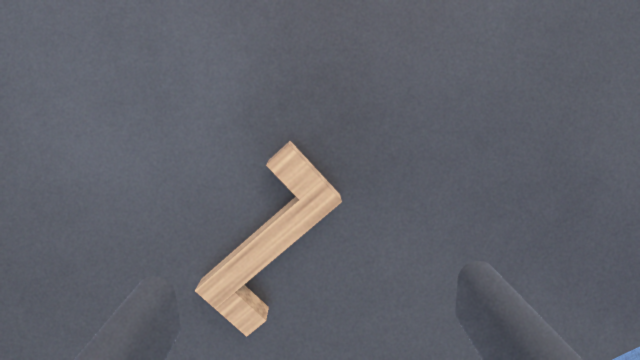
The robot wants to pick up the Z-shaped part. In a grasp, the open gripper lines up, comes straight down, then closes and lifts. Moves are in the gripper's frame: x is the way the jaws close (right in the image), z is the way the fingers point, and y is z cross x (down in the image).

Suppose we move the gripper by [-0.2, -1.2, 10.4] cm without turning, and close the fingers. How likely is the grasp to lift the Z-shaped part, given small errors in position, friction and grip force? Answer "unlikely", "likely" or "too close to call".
likely

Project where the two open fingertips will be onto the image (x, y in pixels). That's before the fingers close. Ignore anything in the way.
[236, 179] and [383, 173]

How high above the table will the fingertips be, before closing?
1.0 cm
